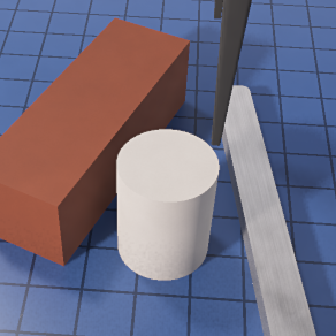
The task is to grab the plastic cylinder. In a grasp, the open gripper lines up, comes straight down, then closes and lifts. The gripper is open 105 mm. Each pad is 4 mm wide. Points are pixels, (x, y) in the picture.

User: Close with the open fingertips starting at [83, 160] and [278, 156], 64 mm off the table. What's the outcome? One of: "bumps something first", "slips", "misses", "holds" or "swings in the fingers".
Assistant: holds
